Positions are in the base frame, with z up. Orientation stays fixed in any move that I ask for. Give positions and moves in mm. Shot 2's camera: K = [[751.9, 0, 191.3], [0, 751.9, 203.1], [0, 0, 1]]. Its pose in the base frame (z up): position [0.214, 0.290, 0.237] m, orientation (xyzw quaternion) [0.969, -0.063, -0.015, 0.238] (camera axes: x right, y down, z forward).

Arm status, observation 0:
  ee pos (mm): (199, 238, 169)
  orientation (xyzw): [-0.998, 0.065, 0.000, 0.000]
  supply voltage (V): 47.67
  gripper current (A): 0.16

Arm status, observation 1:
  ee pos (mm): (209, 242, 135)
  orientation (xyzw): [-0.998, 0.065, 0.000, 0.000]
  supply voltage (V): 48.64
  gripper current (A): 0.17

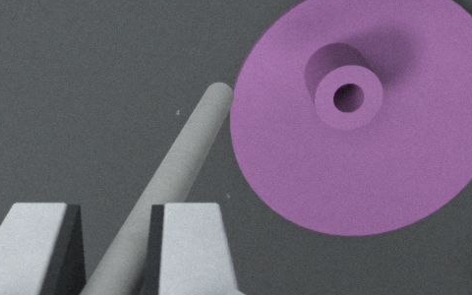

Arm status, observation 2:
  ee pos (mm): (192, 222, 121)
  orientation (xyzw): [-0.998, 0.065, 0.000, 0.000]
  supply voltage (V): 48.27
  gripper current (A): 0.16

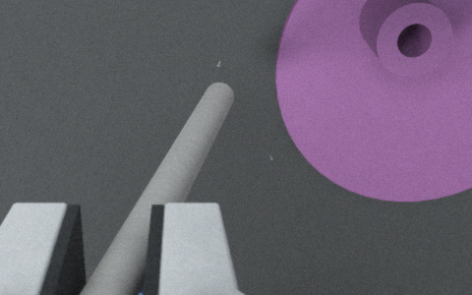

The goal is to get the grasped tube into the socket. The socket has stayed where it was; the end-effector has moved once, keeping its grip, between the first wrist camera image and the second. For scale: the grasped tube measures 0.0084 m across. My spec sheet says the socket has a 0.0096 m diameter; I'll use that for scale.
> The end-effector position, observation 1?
(209, 242, 135)
